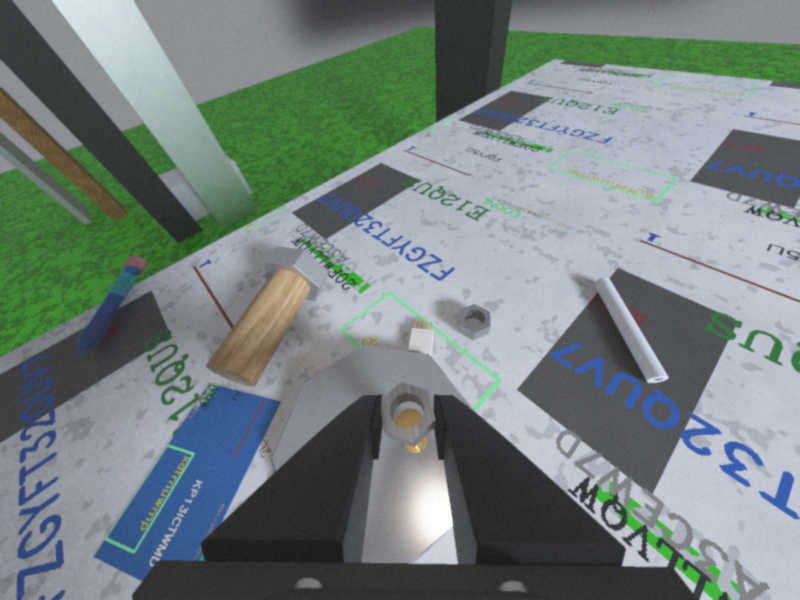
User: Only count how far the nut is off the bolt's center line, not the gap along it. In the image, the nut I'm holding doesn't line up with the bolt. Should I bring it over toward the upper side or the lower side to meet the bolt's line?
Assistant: lower

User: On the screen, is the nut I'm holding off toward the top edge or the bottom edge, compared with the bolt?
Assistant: top
